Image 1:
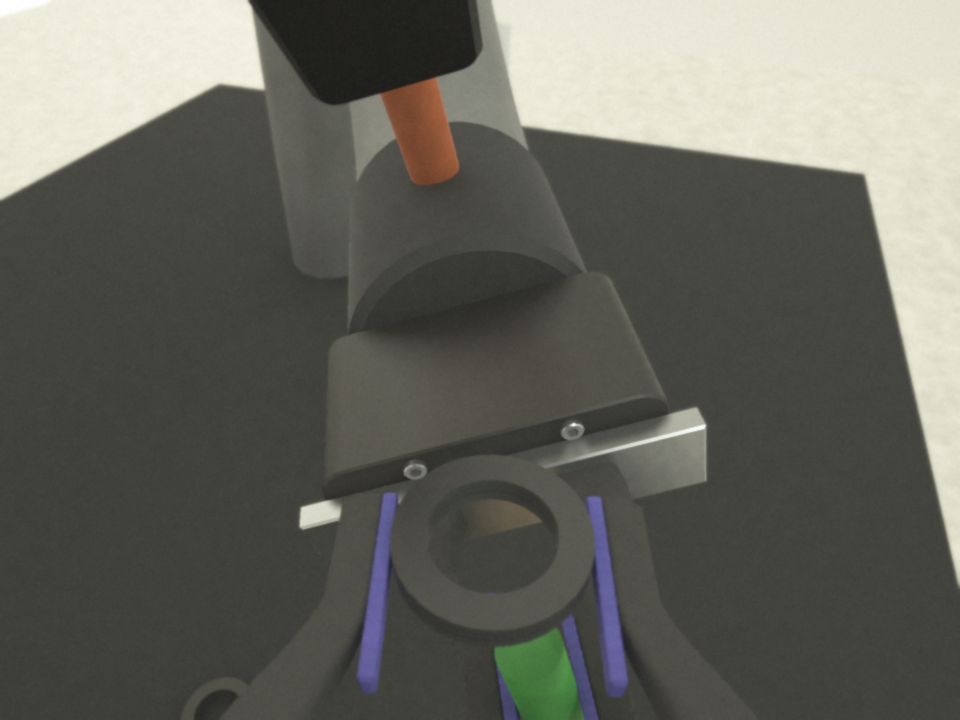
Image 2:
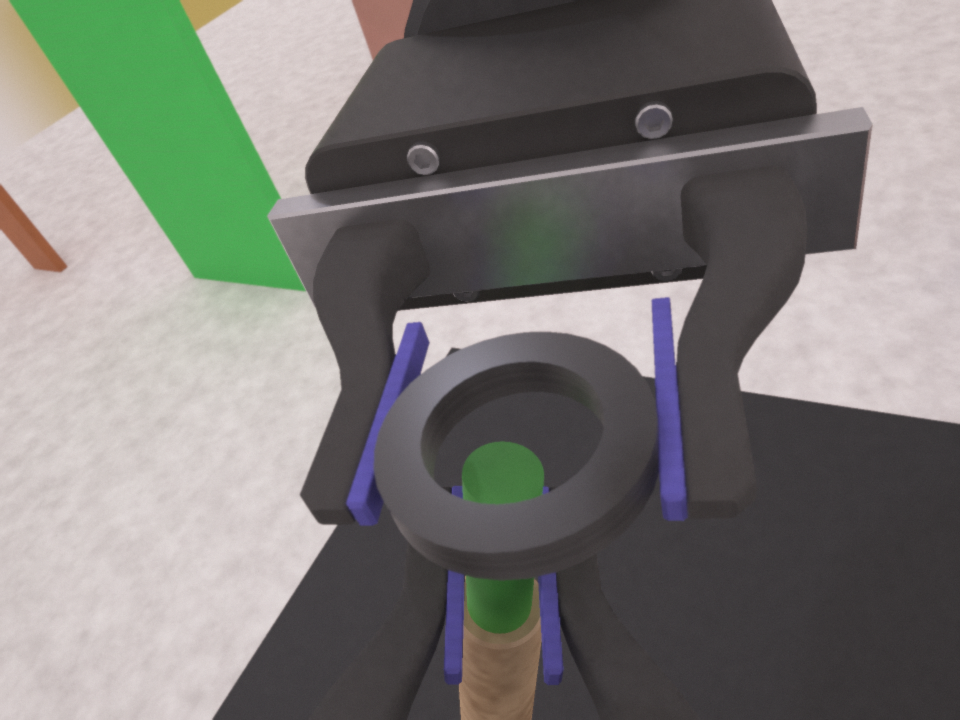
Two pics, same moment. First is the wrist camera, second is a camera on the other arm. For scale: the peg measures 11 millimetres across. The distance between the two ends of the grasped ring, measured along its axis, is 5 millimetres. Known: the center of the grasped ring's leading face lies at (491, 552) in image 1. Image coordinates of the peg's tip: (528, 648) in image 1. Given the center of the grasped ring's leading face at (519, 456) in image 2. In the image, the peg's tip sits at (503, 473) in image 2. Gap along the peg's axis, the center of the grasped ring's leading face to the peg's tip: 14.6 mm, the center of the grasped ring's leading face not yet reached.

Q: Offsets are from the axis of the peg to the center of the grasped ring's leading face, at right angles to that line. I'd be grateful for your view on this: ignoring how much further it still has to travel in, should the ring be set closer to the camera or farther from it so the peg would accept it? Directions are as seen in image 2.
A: farther
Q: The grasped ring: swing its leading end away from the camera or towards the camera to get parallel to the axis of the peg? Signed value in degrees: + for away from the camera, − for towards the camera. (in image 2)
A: 1.3
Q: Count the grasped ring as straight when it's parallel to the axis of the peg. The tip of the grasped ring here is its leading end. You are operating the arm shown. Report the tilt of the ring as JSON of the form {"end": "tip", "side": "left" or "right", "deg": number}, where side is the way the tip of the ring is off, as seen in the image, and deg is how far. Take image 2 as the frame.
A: {"end": "tip", "side": "right", "deg": 13.8}
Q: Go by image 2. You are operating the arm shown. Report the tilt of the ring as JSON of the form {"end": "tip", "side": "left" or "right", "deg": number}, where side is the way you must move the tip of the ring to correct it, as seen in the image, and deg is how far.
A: {"end": "tip", "side": "left", "deg": 13.8}
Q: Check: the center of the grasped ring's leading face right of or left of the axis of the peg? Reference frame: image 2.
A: right
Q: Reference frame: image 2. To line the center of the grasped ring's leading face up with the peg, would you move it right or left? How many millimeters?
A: left, 2 mm
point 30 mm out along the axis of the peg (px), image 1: (486, 539)
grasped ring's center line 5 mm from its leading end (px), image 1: (492, 533)
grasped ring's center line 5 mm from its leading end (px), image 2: (510, 426)
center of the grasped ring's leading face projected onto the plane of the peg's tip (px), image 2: (515, 529)
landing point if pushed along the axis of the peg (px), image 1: (510, 600)
